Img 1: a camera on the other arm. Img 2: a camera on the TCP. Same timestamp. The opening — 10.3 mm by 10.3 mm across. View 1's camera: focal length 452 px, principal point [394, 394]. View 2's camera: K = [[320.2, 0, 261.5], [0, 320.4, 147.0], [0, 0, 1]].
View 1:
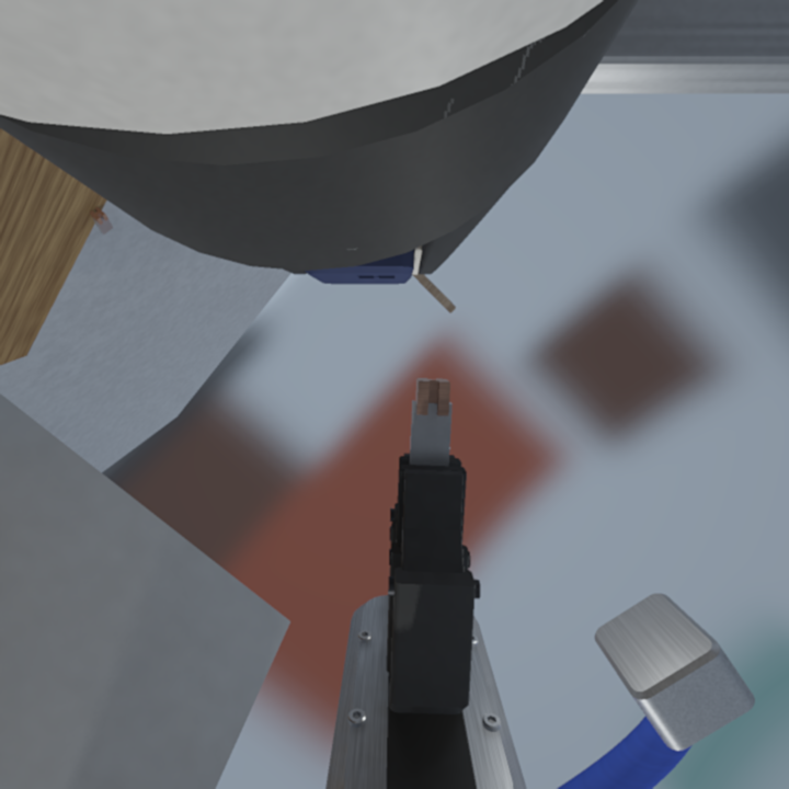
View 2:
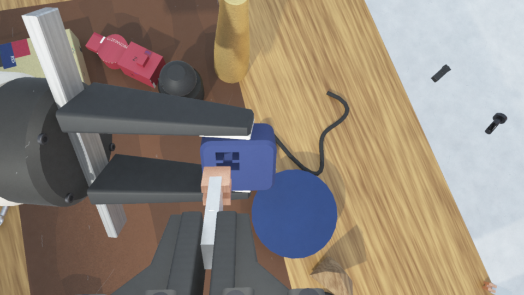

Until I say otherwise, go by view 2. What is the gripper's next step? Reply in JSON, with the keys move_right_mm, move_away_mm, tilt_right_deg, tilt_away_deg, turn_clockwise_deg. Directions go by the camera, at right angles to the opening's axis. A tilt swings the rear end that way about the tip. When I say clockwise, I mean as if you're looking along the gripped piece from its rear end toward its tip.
{"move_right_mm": 3.4, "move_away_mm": 16.0, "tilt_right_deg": 1, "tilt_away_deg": -2, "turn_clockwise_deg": 0}
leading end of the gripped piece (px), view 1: [433, 379]
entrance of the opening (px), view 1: [376, 277]
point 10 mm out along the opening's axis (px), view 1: [376, 313]
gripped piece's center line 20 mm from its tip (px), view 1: [429, 447]
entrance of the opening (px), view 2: [227, 161]
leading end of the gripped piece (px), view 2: [218, 175]
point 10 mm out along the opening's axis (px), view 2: [227, 176]
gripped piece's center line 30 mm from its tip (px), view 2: [210, 250]
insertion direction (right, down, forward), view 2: [-0.06, -0.58, 0.82]
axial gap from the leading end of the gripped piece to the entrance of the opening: 28.8 mm
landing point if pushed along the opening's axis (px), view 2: [221, 131]
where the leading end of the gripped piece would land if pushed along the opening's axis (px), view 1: [434, 276]
